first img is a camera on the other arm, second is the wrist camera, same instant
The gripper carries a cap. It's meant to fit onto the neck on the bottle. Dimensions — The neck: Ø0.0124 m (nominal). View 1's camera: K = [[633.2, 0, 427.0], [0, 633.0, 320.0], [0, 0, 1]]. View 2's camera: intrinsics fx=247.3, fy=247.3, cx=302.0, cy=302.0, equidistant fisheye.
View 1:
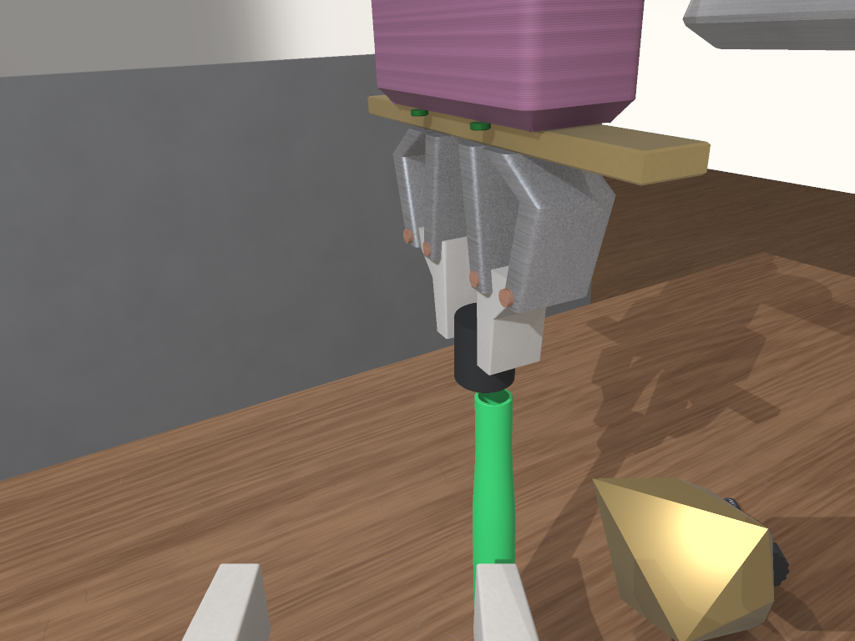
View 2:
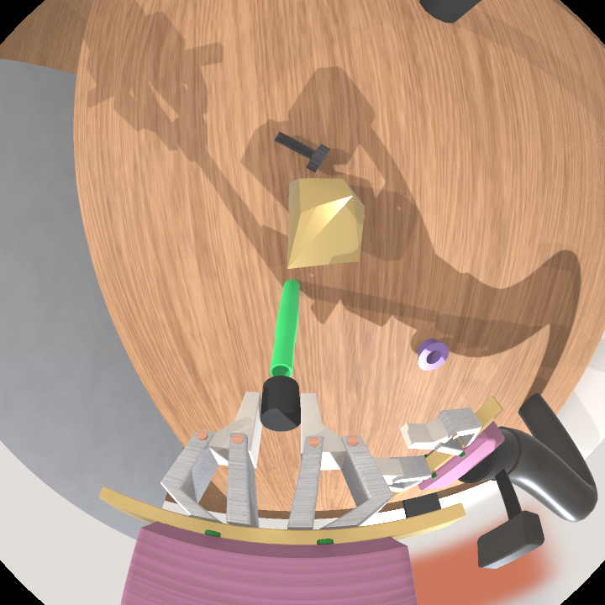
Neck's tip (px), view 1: (493, 395)
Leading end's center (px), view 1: (484, 376)
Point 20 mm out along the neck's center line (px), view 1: (493, 340)
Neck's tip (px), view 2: (281, 372)
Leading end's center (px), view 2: (280, 388)
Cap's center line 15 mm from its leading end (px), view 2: (280, 409)
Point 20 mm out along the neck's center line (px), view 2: (278, 399)
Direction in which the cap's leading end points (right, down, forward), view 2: [-0.07, -0.45, 0.89]
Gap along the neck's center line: 8 mm
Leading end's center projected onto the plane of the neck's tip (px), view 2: (282, 377)
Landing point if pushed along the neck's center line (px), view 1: (484, 399)
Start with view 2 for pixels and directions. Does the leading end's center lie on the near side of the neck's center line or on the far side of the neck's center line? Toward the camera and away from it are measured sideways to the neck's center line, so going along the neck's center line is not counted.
Far side
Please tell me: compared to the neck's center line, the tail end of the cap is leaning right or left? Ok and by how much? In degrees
4 degrees right
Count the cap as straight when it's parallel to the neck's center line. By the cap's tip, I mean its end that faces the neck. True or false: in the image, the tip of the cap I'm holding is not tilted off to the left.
False
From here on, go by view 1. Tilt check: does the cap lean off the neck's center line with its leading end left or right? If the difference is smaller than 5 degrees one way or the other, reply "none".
none
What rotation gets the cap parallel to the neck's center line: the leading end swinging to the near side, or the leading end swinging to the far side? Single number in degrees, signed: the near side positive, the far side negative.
+4
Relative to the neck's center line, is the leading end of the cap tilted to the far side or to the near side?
Far side
